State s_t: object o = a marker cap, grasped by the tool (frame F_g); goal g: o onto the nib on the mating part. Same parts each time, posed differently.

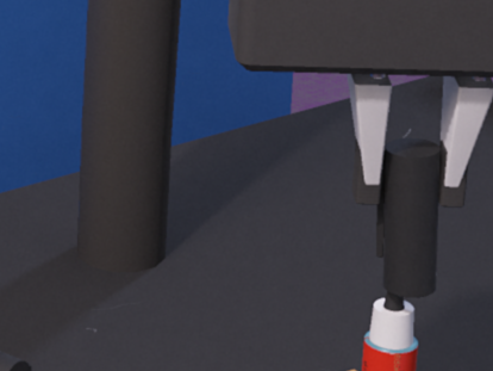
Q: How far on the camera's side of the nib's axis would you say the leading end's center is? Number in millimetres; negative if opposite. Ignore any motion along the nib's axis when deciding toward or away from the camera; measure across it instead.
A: +1.9

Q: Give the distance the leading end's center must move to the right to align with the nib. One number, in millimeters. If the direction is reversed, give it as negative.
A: -4.9

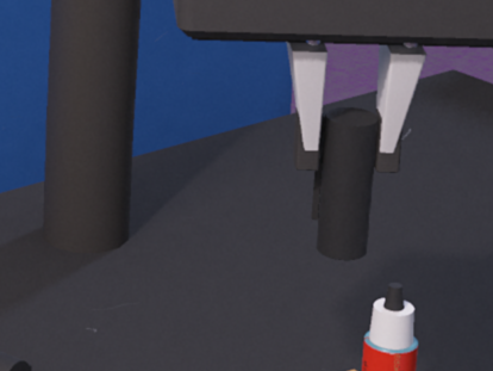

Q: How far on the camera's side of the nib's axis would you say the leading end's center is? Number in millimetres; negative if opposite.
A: -21.2

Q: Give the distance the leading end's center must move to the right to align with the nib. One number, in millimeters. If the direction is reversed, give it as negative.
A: +20.3

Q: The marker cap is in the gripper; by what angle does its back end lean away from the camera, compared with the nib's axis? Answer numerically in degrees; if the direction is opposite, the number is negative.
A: -0.7

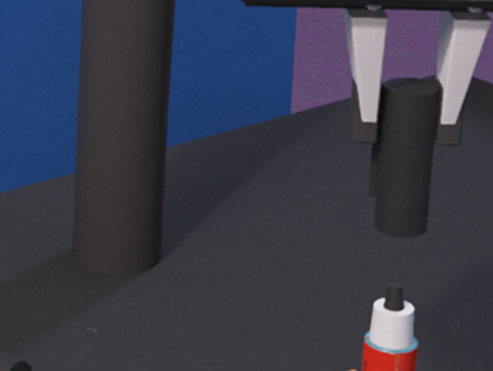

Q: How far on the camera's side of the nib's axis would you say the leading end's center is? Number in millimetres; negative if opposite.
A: +0.3

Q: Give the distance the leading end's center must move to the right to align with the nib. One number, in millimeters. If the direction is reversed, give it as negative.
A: -0.1

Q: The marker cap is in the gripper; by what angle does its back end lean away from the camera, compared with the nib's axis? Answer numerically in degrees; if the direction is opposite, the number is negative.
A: +0.1

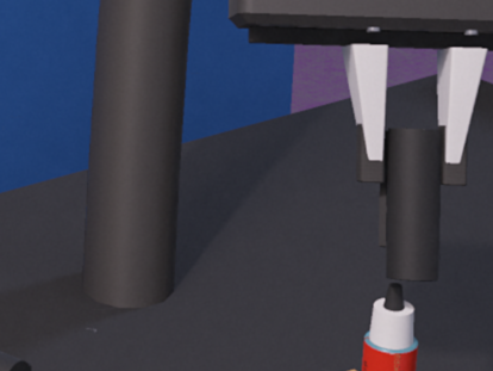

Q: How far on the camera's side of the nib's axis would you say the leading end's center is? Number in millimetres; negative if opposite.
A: +5.4

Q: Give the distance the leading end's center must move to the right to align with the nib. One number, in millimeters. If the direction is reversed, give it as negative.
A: -5.7

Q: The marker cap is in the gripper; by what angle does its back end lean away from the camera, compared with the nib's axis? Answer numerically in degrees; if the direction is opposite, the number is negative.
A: +20.4

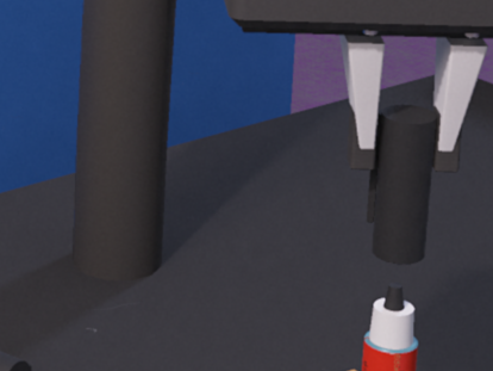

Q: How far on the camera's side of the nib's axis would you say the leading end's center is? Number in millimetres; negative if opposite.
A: 0.0

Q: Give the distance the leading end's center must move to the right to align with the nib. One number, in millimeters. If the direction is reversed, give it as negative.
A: 0.0

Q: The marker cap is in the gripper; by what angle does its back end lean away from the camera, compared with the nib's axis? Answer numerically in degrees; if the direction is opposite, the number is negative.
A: -0.4

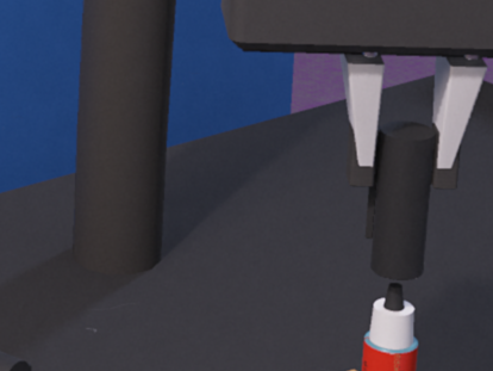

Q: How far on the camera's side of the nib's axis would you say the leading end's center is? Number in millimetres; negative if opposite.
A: 0.0

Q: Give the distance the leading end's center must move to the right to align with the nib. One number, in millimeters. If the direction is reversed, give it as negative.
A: 0.0

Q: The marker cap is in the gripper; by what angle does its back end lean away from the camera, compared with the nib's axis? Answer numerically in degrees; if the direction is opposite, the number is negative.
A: 0.0
